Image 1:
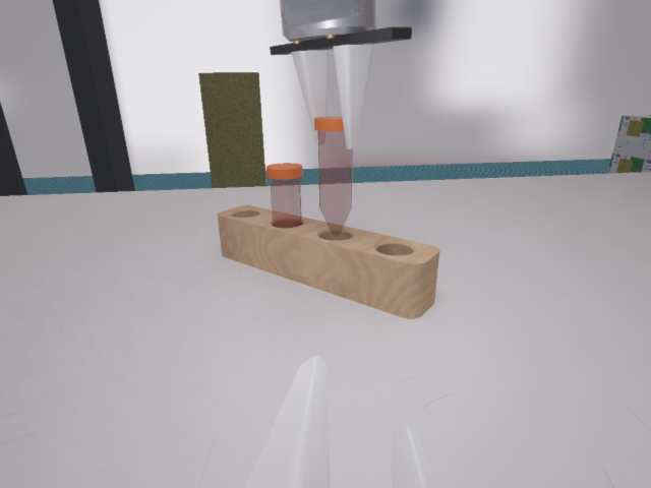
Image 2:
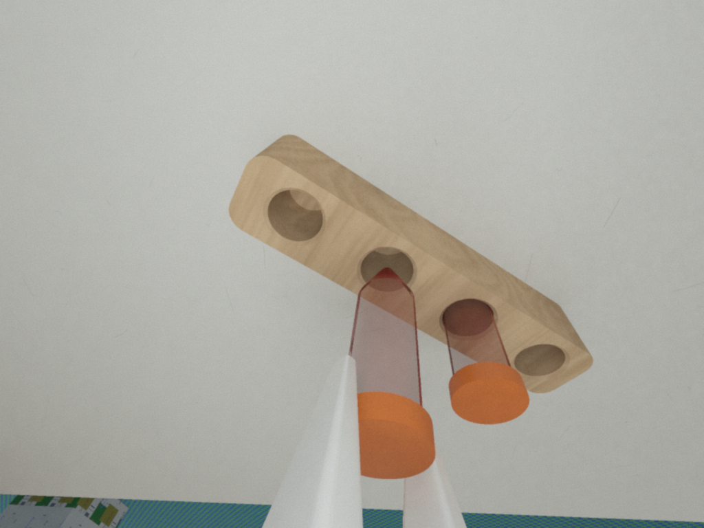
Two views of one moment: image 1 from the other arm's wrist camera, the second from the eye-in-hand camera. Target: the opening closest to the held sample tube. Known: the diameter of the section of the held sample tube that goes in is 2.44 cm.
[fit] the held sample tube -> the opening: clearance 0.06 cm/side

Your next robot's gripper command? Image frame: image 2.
It's lined up and straight, so slide it straight in.
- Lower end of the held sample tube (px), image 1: (335, 233)
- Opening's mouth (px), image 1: (336, 234)
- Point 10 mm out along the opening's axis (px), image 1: (336, 221)
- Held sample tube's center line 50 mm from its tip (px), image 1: (335, 169)
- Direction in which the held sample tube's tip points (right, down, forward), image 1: [0.01, 0.93, 0.37]
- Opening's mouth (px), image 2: (386, 272)
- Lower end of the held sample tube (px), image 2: (387, 272)
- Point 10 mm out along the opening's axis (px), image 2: (386, 284)
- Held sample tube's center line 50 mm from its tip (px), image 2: (383, 351)
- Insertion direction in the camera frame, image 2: [0.11, -0.54, 0.83]
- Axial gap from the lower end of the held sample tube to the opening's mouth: 0.2 mm
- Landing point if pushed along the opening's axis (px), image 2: (387, 272)
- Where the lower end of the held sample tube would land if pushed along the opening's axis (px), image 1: (335, 234)
